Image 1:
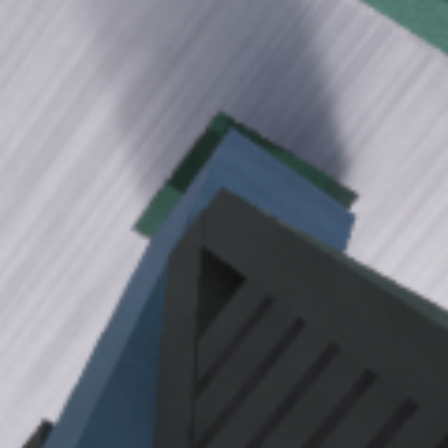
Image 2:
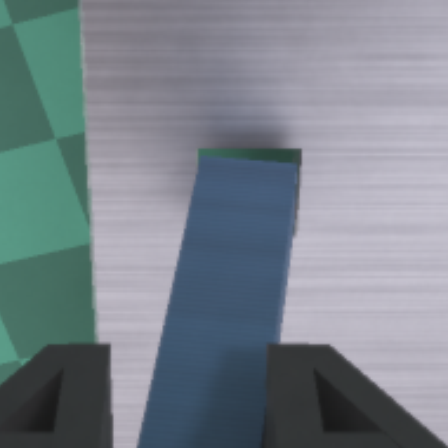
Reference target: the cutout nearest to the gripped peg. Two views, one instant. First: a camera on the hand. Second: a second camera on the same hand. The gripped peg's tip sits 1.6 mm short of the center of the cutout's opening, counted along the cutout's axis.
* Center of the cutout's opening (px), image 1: (243, 212)
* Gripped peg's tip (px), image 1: (251, 230)
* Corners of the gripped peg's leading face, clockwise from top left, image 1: (231, 127), (357, 215), (270, 330), (147, 245)
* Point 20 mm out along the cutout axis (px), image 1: (218, 388)
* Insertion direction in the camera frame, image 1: [0.09, -0.55, 0.83]
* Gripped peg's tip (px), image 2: (247, 196)
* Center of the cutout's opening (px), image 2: (247, 193)
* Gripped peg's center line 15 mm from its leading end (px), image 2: (229, 305)
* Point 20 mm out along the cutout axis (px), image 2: (256, 313)
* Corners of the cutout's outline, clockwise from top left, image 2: (197, 149), (300, 149), (295, 235), (196, 235)
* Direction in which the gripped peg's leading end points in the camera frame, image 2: [0.15, -0.67, 0.73]
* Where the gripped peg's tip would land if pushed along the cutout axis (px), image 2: (247, 187)
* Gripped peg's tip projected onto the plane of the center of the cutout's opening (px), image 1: (253, 217)
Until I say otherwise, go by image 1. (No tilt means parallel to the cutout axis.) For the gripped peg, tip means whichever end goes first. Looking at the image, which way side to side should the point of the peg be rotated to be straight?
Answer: Left
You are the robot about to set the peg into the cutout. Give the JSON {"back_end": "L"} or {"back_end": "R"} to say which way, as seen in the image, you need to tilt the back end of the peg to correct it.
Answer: {"back_end": "R"}
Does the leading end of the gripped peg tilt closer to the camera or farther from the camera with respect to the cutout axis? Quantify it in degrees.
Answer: 12° farther
